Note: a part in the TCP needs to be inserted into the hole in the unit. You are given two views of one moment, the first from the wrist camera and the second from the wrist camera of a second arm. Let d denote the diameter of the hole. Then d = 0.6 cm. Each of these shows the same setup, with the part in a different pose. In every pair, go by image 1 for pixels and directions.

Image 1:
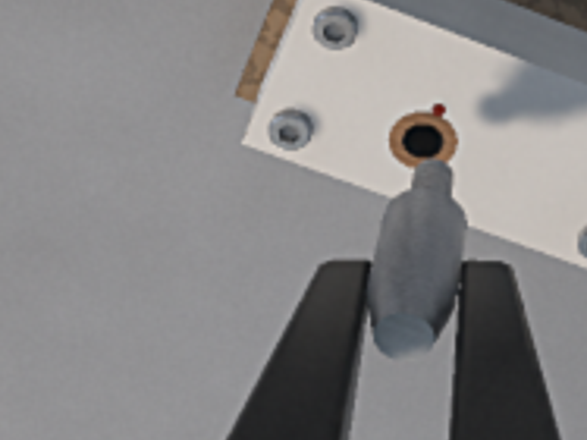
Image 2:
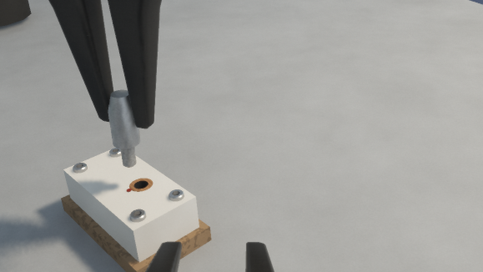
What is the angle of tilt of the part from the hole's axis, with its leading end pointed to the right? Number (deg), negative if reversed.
3

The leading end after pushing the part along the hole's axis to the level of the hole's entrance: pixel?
(438, 129)

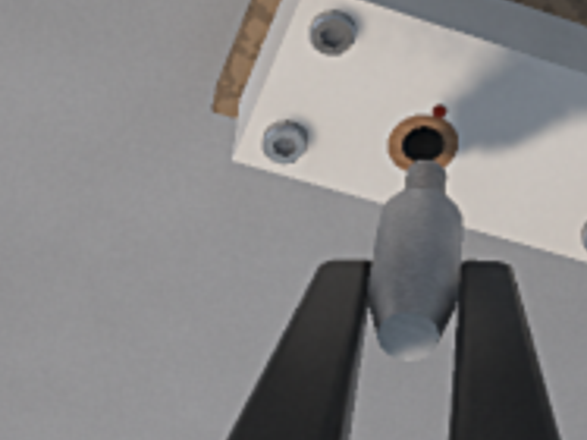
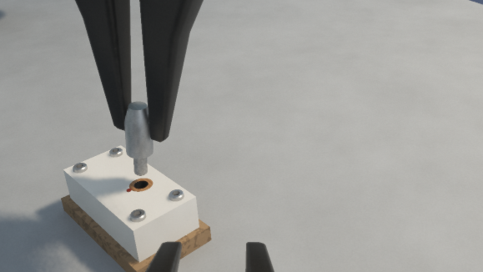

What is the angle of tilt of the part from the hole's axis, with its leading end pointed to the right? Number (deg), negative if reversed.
7

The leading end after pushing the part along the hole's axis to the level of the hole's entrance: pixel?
(424, 152)
